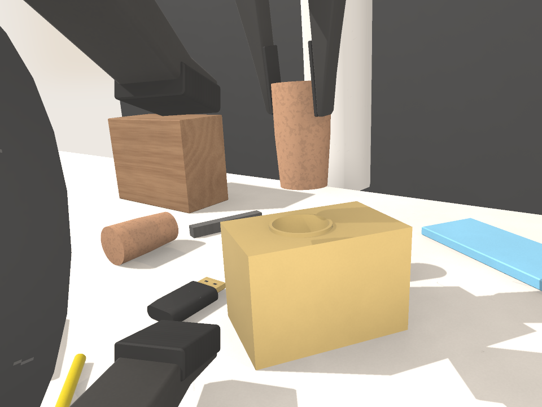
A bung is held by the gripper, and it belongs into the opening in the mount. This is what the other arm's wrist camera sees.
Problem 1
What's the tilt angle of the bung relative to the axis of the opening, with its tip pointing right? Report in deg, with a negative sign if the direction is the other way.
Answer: 0

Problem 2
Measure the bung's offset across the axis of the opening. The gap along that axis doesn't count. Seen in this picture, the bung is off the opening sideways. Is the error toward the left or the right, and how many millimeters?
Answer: Toward the right, 2 mm

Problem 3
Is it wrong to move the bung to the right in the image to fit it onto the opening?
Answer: Yes

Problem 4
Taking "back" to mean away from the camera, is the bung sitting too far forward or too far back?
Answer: too far back

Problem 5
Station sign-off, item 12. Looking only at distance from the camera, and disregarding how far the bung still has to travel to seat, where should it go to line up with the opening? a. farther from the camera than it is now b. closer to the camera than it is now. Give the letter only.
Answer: b

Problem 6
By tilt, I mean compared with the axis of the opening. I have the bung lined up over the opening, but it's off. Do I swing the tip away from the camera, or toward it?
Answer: Away from the camera.

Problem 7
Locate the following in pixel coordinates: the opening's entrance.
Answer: (300, 223)

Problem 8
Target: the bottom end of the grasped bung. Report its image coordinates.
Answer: (303, 185)

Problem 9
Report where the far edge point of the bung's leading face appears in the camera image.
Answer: (303, 181)

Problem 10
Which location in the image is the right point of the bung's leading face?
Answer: (327, 184)

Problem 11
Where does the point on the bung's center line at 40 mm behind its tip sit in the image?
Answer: (301, 92)

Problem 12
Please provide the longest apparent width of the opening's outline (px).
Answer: 57 px

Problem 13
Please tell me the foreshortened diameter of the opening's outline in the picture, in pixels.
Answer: 19 px

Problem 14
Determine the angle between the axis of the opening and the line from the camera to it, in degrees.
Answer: 71°

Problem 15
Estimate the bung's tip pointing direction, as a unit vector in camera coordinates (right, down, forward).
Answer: [0.04, 0.98, 0.22]

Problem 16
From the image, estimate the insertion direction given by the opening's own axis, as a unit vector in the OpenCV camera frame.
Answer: [0.05, 0.96, 0.28]

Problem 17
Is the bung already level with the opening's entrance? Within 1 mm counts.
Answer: No

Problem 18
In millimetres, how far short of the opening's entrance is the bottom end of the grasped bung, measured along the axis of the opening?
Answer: 13 mm

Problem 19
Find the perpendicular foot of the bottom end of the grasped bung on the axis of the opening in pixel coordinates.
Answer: (299, 193)

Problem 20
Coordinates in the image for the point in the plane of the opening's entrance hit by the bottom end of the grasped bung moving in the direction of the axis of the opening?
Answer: (304, 213)
